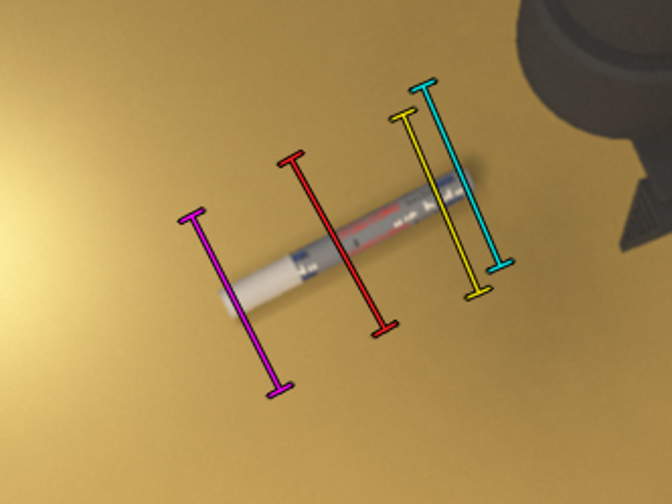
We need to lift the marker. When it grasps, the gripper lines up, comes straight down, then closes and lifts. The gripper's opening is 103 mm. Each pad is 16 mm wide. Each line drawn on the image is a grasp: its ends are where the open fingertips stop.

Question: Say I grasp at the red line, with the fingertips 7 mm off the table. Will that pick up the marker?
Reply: Yes
